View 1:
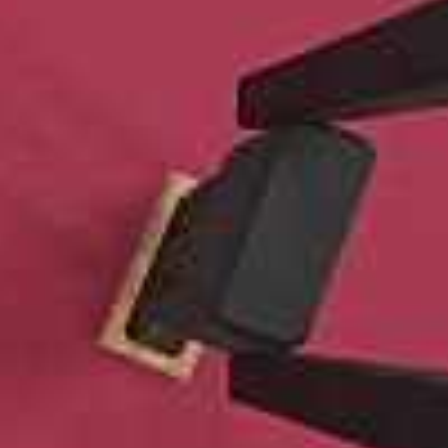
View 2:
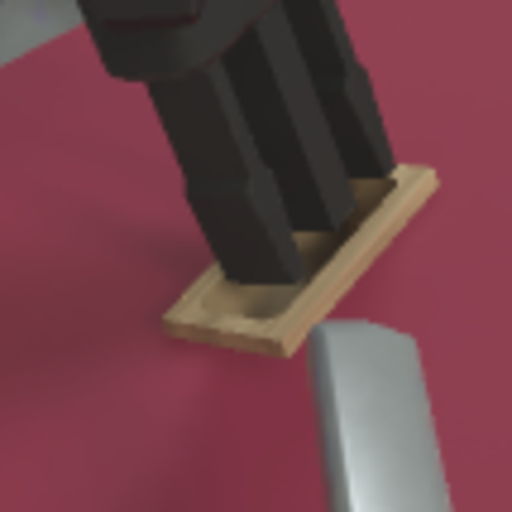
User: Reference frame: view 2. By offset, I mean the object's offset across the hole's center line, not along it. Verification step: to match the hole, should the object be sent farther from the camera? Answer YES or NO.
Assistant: NO
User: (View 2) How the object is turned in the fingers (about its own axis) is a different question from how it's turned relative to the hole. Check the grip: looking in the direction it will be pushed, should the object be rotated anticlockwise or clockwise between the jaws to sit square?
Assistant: It should be rotated anticlockwise between the jaws.
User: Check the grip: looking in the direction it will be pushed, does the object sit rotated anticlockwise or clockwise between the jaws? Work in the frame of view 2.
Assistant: It sits rotated clockwise between the jaws.
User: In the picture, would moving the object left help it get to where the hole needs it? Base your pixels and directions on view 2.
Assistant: Yes
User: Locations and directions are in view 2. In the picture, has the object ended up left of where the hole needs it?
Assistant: No
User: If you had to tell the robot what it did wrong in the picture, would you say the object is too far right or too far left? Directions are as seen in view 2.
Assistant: I'd say it's too far right.
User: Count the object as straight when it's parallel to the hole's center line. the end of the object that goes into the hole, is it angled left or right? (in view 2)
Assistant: right
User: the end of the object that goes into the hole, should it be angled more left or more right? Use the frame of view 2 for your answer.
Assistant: left
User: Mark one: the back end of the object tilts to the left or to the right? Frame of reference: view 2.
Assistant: left
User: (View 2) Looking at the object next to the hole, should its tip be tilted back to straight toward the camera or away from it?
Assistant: Its tip should be tilted back away from the camera.
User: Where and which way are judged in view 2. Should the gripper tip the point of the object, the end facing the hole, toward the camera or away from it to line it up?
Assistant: Away from it
